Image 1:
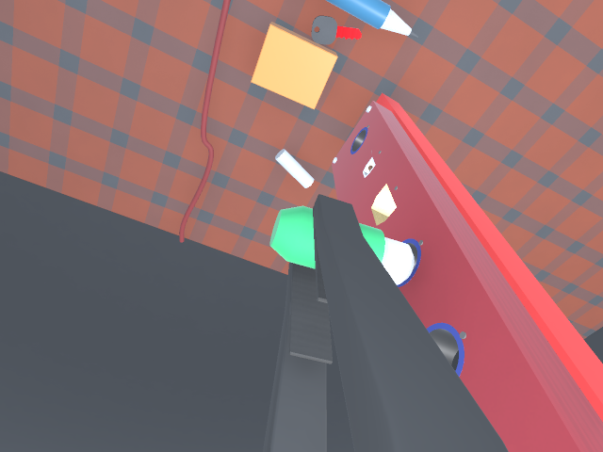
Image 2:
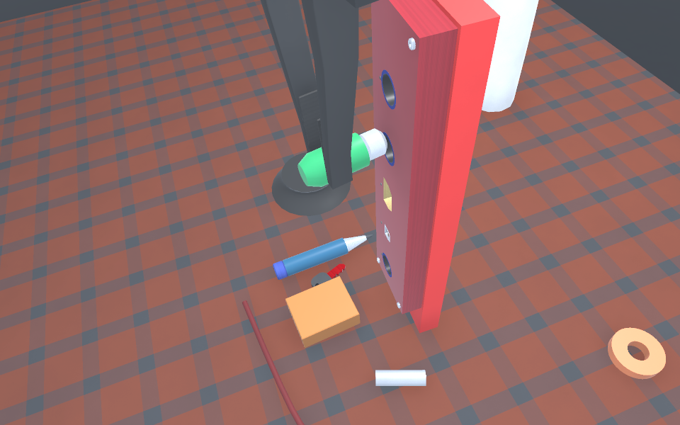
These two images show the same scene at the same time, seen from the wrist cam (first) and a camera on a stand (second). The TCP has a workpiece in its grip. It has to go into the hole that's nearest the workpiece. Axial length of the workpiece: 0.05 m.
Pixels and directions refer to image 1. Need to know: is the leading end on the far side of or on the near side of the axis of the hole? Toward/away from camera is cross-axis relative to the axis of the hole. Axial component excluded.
Near side
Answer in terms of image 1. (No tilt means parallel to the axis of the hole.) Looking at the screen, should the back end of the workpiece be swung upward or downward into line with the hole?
upward
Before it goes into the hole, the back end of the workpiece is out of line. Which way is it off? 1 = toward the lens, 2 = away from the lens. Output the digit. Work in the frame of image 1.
2
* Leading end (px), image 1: (406, 265)
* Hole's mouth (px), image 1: (402, 262)
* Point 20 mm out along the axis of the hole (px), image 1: (360, 243)
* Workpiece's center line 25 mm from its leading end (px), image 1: (343, 247)
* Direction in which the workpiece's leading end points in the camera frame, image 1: [0.94, 0.28, 0.18]
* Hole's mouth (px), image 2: (387, 149)
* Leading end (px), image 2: (382, 139)
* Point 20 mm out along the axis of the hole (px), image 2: (355, 158)
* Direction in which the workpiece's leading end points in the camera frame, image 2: [0.88, -0.42, 0.22]
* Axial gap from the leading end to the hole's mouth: 0.0023 m
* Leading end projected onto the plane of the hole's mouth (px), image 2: (386, 138)
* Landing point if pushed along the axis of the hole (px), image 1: (410, 268)
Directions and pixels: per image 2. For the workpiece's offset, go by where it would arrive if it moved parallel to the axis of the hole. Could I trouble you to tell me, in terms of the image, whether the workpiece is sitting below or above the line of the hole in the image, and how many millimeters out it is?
Above, 5.9 mm
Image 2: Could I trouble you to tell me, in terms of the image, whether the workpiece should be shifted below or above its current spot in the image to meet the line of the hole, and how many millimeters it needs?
Below, 5.9 mm
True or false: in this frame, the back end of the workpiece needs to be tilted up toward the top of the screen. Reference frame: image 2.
True
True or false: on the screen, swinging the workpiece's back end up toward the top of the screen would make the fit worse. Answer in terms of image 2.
False
